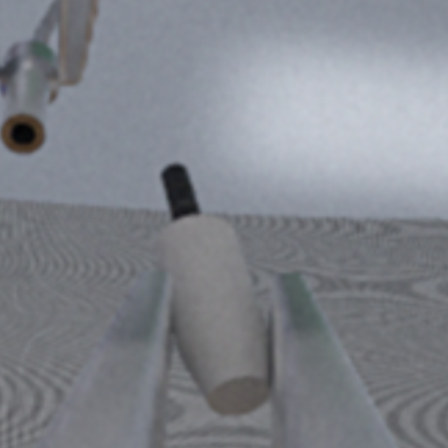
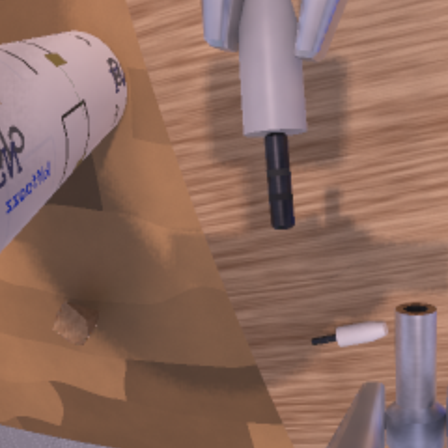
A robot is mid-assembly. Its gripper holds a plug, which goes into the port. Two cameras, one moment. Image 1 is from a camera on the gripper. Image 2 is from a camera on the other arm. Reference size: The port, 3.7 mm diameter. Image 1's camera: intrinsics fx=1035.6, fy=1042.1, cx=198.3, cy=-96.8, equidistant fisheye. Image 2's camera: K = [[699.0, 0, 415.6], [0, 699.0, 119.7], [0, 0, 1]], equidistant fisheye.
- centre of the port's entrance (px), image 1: [22, 134]

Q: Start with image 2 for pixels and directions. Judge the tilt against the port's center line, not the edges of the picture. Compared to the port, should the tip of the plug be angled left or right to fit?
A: Left.

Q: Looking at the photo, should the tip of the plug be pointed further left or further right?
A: It should be pointed further left.
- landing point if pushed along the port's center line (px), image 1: [166, 128]
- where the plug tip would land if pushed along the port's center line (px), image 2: [286, 308]

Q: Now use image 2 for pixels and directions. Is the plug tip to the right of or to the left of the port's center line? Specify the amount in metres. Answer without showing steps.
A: 0.019 m left
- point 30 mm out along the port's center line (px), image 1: [8, 259]
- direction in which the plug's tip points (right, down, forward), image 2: [0.10, 0.99, -0.11]
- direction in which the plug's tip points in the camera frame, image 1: [-0.19, -0.39, 0.90]
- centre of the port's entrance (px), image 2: [416, 309]
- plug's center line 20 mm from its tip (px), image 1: [206, 282]
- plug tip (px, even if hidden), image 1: [173, 171]

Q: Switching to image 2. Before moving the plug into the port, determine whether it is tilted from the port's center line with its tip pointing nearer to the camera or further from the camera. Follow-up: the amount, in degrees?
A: 9 degrees nearer
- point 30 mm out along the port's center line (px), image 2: [416, 103]
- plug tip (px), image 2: [283, 229]
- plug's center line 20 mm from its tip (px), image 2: [272, 92]

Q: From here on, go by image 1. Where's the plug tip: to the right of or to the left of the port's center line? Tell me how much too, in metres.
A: 0.019 m right

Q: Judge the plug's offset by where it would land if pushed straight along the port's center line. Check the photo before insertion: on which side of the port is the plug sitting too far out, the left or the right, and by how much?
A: The right, 19 mm
